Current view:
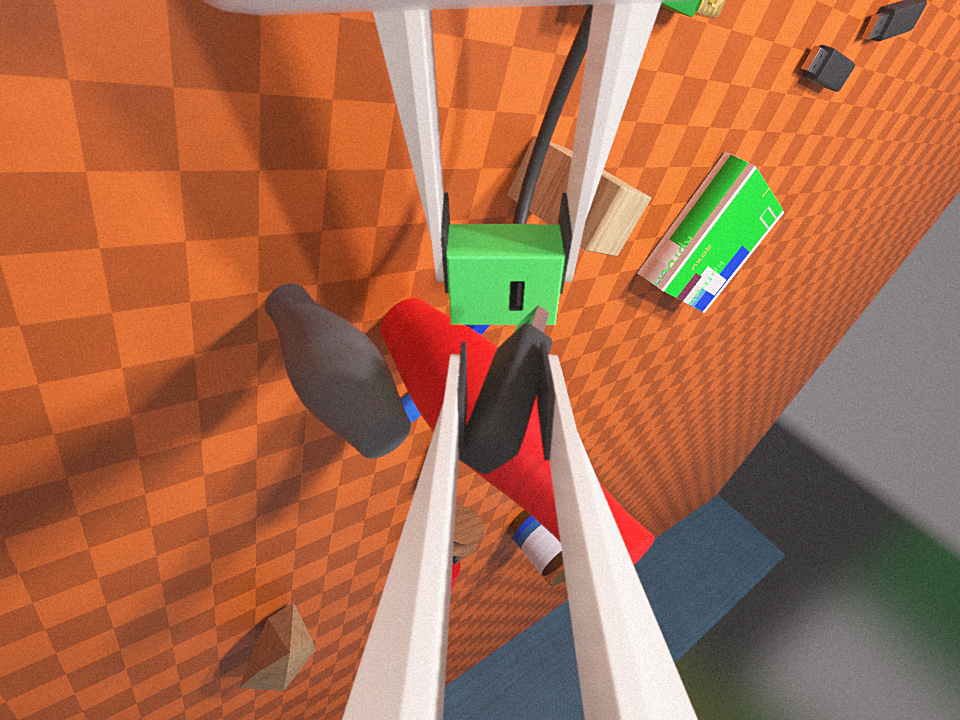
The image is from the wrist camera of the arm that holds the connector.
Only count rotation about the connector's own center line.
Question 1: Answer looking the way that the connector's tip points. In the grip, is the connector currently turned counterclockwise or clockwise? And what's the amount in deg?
32° clockwise

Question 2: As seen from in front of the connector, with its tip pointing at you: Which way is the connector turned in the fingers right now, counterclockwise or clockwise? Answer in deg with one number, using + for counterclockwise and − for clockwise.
+32
